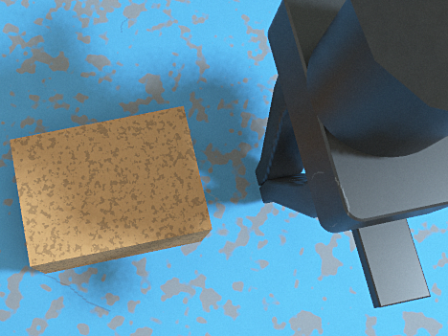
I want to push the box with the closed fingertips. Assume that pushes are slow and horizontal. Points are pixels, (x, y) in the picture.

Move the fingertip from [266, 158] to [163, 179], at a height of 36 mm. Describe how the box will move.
It slides along with almost no turn.
